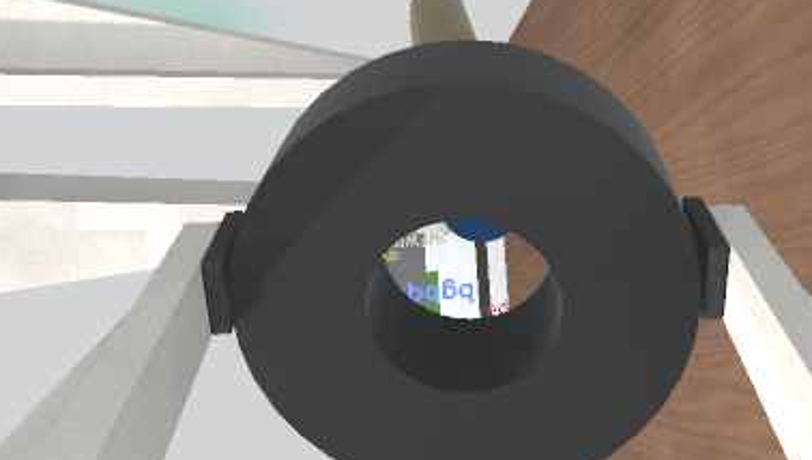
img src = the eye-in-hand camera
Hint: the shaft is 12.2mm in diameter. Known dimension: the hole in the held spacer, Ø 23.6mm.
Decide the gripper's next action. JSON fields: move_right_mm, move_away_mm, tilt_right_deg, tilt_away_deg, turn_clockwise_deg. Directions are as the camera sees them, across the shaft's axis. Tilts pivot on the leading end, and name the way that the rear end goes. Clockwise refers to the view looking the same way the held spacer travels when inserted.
{"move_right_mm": 3.1, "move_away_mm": -1.7, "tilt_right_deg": 6, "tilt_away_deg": -1, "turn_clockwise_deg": 0}
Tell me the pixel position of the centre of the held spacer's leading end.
(467,243)
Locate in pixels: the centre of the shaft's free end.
(483,208)
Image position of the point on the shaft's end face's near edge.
(477,180)
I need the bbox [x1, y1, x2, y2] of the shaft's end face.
[453, 179, 513, 235]
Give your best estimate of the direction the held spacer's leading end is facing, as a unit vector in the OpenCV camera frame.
[0.04, -0.43, 0.90]
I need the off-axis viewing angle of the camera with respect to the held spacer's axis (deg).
26°
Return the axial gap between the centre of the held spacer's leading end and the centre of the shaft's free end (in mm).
7 mm
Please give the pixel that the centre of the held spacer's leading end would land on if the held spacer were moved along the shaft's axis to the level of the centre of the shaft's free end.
(464,223)
